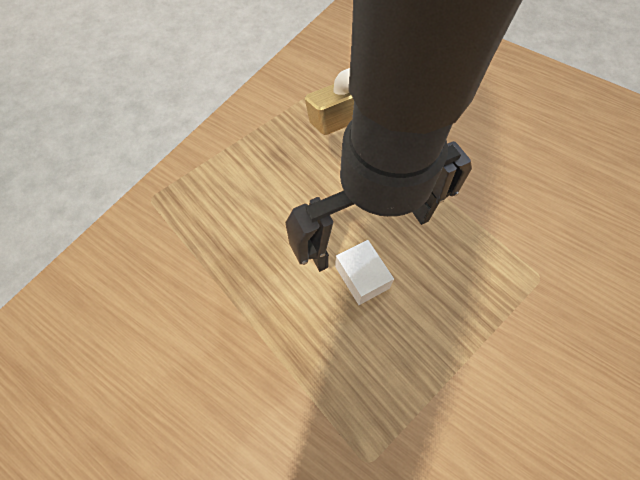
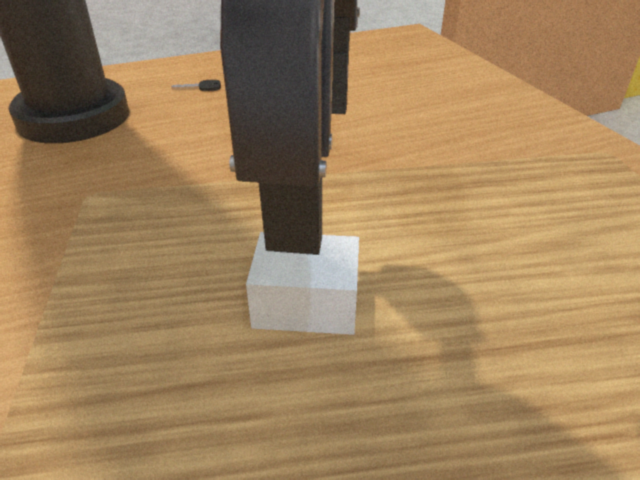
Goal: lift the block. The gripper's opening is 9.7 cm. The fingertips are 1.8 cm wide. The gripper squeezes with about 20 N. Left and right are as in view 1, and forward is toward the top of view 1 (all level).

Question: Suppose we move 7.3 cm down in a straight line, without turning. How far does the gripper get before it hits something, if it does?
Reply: All the way
